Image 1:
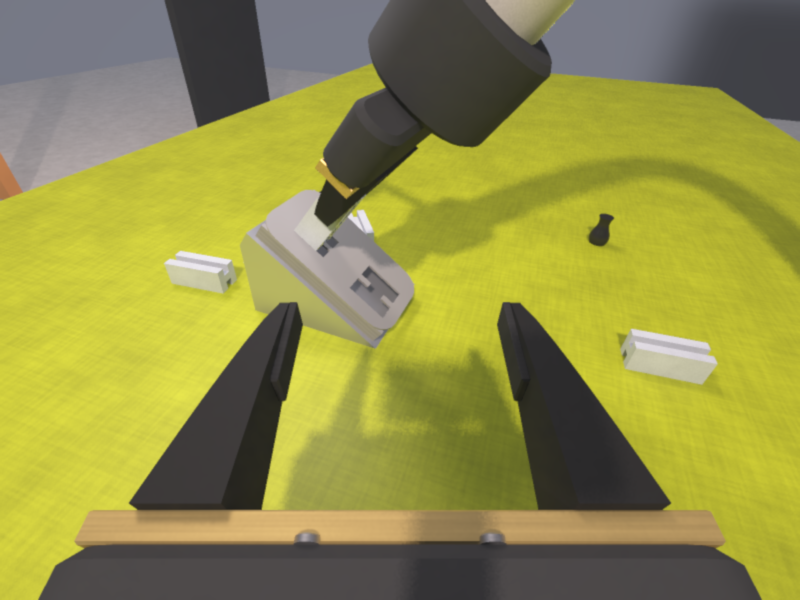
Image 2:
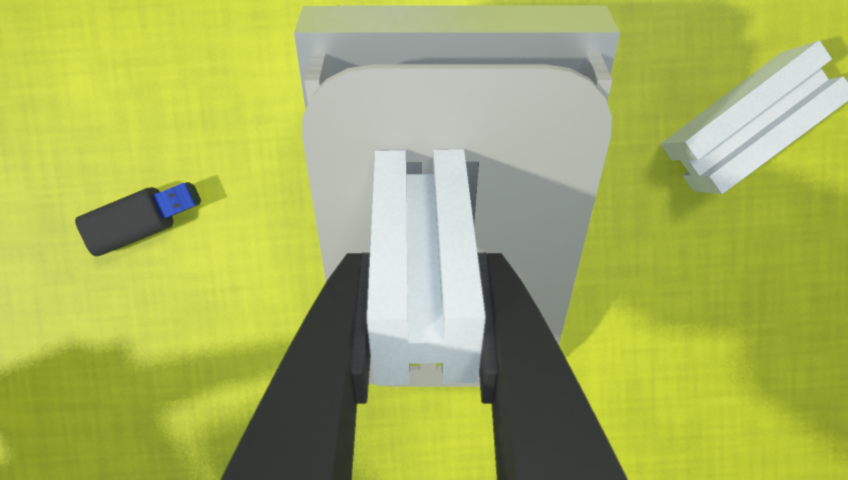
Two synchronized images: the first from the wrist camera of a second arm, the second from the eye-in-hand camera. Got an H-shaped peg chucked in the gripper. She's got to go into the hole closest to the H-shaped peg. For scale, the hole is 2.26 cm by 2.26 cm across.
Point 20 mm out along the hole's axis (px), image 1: (332, 221)

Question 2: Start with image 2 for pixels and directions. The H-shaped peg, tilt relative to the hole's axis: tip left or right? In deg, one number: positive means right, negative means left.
-2
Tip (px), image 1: (312, 234)

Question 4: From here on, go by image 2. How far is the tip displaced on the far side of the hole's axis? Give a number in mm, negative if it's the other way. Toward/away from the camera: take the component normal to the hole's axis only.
-5

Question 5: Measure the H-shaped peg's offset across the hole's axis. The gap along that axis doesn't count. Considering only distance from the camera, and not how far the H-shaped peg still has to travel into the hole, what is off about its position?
It is too close to the camera
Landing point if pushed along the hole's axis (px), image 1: (312, 235)
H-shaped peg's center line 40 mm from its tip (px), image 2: (424, 318)
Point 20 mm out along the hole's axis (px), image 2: (430, 258)

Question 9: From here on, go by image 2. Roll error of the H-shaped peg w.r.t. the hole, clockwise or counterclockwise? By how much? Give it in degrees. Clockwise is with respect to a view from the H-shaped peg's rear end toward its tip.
0 degrees
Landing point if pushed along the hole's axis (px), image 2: (419, 183)
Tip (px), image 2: (419, 184)

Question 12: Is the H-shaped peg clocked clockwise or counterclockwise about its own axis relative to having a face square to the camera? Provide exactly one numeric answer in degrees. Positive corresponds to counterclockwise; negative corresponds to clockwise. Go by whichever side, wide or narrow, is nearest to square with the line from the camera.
-1
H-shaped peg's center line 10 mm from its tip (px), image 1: (319, 225)
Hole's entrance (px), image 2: (429, 200)
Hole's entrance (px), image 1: (319, 238)

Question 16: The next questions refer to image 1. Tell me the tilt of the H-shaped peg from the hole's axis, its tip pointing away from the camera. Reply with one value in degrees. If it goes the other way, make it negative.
-1
